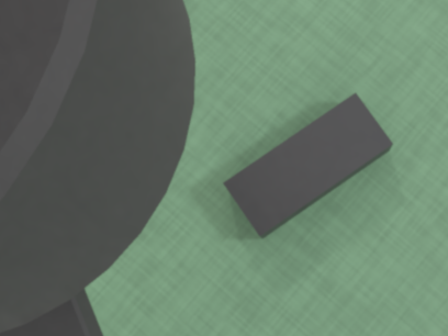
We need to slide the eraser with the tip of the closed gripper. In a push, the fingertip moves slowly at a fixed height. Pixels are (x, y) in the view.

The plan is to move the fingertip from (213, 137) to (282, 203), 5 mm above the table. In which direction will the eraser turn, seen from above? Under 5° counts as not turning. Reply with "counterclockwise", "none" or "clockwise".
counterclockwise
